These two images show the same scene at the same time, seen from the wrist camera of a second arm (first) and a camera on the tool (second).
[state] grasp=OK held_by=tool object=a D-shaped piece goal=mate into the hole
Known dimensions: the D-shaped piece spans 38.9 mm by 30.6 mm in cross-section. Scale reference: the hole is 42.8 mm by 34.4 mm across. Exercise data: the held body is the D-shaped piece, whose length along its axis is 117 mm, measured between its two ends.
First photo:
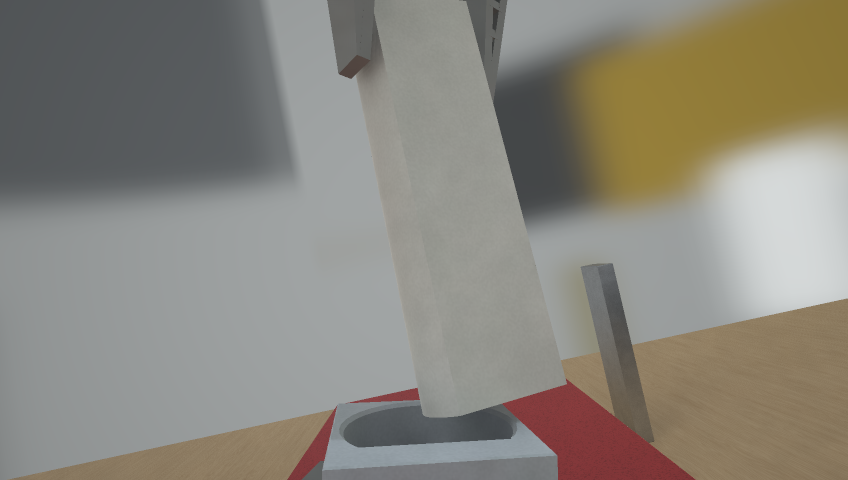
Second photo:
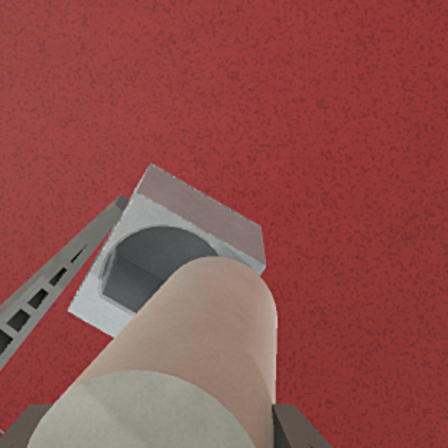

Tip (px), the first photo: (494, 398)
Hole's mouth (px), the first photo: (428, 424)
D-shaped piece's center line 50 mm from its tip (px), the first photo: (453, 220)
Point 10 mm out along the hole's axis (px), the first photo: (427, 384)
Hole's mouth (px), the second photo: (164, 289)
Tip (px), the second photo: (216, 317)
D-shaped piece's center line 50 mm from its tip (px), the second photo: (196, 365)
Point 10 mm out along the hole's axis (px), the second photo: (161, 302)
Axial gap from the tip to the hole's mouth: 5.0 mm
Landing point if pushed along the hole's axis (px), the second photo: (216, 310)
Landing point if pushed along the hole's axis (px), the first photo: (494, 417)
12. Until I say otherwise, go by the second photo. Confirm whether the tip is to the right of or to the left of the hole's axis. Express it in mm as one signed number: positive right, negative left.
+17.8
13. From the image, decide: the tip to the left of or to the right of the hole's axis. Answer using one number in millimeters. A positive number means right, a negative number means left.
+17.8
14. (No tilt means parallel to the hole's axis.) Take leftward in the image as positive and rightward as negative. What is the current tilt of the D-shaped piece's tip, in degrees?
-6°
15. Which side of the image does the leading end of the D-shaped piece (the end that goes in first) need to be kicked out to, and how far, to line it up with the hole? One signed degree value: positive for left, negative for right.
6°
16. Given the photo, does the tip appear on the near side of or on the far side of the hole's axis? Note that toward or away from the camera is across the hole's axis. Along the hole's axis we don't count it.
Far side
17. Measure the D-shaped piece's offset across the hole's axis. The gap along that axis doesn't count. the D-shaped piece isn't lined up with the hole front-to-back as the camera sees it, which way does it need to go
forward, toward the camera
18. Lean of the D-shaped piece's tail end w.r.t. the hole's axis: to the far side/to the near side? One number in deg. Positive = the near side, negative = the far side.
+12
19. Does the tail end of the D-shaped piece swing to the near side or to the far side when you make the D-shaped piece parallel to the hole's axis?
Far side
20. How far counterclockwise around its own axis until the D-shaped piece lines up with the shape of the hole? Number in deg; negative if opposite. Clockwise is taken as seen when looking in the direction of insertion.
-16
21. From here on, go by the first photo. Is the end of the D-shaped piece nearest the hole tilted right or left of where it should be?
right
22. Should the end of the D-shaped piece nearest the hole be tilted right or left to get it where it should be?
left
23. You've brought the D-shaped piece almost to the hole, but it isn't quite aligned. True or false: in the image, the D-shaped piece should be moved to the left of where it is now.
True
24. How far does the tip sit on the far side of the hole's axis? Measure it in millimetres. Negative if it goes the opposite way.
+6.2
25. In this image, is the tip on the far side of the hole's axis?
Yes
